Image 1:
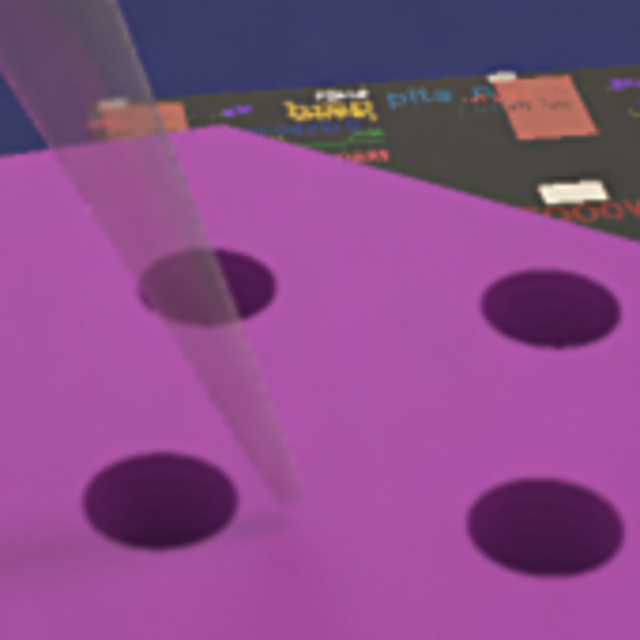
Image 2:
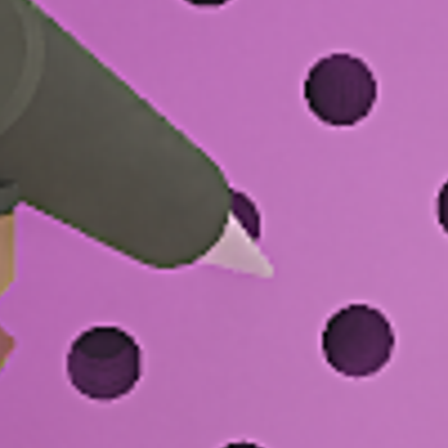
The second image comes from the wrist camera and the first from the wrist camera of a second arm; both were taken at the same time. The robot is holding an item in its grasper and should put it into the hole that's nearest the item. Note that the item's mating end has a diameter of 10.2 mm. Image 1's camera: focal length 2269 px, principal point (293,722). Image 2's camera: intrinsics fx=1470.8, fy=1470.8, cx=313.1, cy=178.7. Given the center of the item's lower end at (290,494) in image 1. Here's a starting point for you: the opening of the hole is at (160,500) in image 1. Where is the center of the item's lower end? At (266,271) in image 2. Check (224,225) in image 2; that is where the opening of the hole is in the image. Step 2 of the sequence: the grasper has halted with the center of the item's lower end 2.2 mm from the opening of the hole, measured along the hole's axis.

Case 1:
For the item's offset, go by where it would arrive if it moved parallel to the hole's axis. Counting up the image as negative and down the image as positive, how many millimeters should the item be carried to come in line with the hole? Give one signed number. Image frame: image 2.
-7.0 mm

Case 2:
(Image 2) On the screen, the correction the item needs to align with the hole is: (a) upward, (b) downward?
(a) upward

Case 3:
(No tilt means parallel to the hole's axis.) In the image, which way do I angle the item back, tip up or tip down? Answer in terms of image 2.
Tip up
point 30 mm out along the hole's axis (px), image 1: (145,115)
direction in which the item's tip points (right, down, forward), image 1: [0.36, 0.65, 0.67]
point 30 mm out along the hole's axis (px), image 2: (244,230)
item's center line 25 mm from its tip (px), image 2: (227,245)
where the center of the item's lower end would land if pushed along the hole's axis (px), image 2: (265,271)
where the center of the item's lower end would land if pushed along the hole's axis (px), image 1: (289,519)
